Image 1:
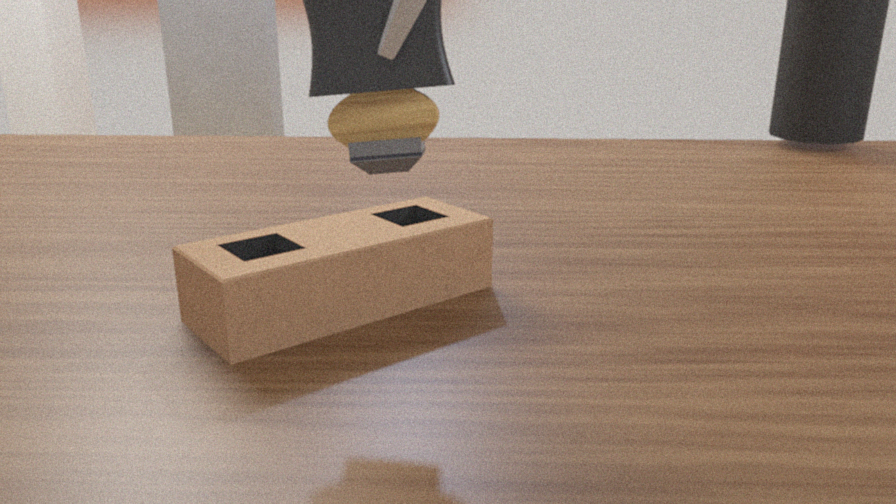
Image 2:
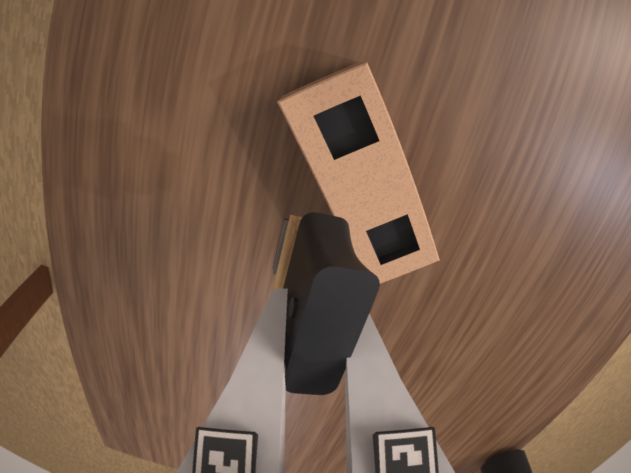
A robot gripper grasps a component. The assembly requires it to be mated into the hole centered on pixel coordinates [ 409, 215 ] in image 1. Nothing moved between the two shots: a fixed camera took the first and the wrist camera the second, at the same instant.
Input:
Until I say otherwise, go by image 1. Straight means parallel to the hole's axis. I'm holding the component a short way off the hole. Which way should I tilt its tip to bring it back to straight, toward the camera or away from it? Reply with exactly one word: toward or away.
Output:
away

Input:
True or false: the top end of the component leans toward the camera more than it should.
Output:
False

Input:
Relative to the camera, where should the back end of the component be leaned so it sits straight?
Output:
Toward the camera

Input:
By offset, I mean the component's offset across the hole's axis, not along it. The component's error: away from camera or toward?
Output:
Toward the camera.

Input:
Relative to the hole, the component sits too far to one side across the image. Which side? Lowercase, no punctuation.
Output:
left

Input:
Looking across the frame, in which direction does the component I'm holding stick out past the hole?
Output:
To the left.

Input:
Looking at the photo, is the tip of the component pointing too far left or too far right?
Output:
It's pointing too far right.

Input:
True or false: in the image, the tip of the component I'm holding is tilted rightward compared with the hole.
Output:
True
